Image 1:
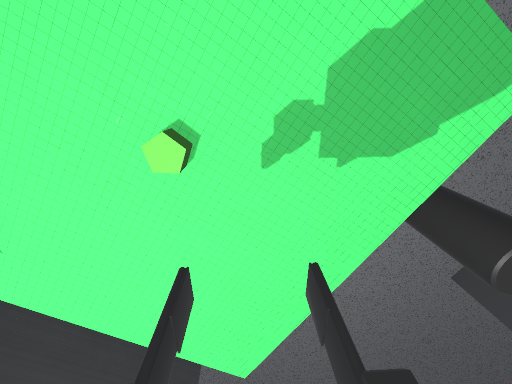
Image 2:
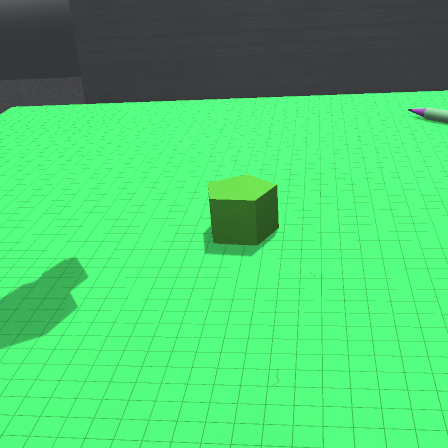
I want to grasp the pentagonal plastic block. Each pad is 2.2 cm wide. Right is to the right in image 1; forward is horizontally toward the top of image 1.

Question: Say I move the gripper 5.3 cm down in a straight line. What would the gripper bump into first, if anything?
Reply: Nothing
